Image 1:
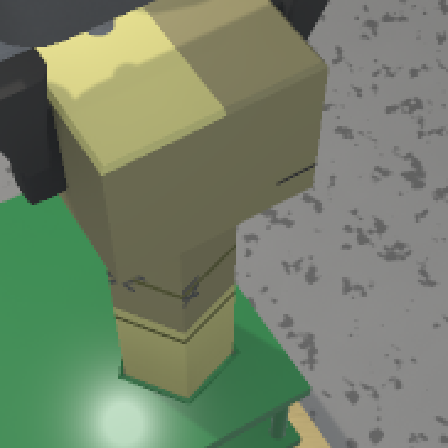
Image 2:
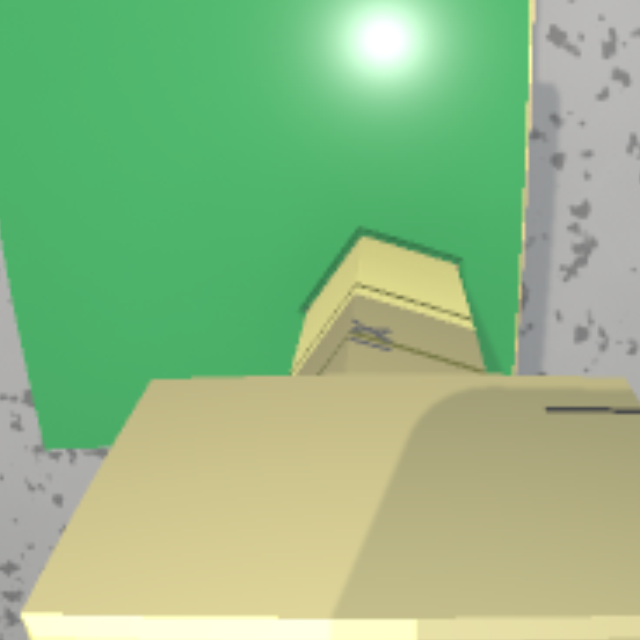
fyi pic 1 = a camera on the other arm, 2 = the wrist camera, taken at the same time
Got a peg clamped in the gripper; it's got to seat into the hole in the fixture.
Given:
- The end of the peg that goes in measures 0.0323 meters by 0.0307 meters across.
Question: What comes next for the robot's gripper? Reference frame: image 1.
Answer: It's lined up and straight, so guide it straight in.
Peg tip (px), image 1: [175, 347]
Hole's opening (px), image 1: [175, 347]
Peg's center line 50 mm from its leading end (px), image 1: [168, 252]
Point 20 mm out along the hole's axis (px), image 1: [173, 313]
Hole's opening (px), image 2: [388, 310]
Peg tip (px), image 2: [388, 310]
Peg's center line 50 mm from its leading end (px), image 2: [389, 418]
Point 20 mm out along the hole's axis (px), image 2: [389, 345]
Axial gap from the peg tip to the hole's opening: 0 mm
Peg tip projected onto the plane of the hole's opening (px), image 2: [388, 310]
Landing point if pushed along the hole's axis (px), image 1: [175, 347]
